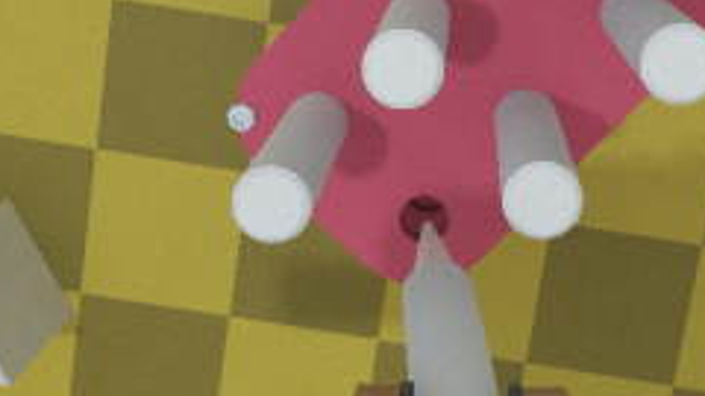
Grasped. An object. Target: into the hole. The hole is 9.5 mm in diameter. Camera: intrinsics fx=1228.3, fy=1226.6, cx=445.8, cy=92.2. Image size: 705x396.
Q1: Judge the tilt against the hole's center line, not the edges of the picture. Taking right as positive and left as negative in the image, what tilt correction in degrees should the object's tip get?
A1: 5°
